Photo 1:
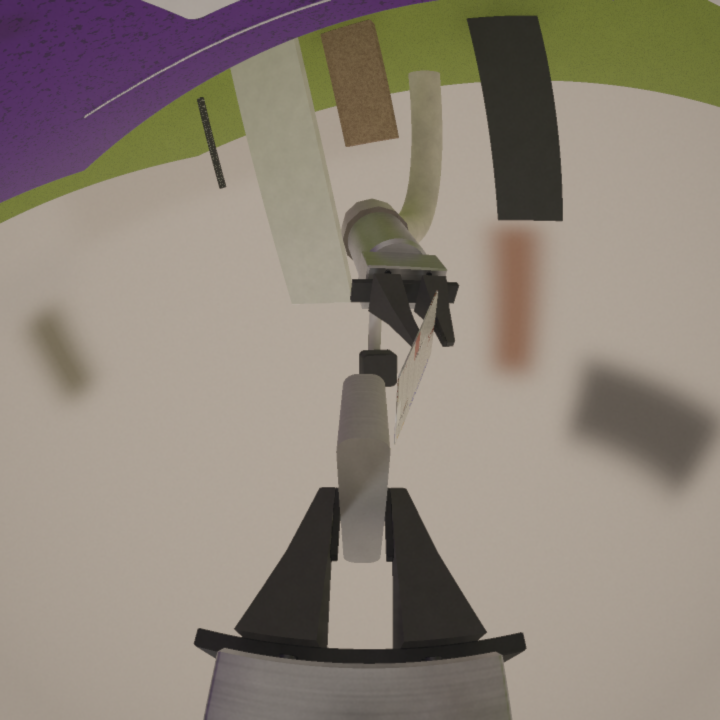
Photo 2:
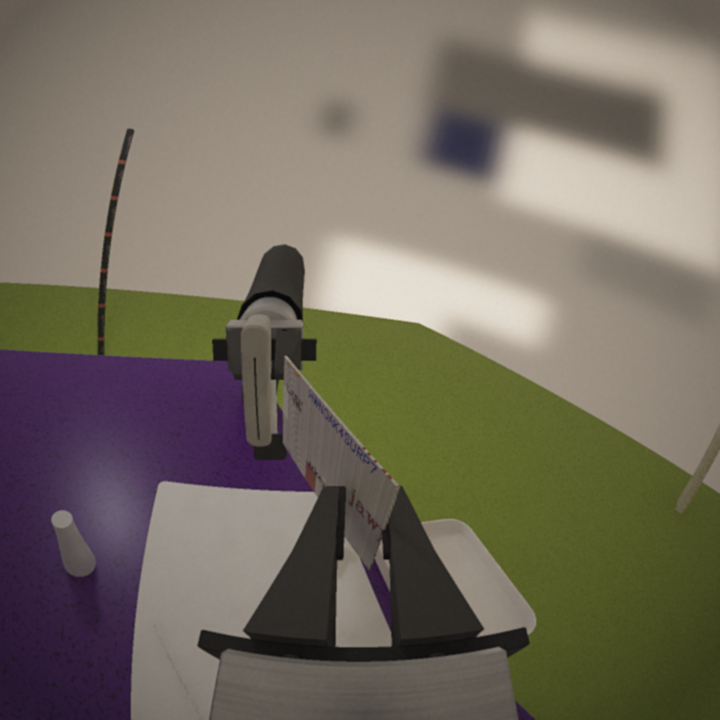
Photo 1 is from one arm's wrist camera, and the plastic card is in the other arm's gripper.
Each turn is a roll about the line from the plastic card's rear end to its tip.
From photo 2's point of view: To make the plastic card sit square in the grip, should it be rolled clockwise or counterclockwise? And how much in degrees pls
Counterclockwise, 10 degrees
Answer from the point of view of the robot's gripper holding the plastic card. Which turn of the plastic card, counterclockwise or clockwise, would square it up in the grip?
Counterclockwise
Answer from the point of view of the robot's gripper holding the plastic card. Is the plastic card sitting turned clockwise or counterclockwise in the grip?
Clockwise
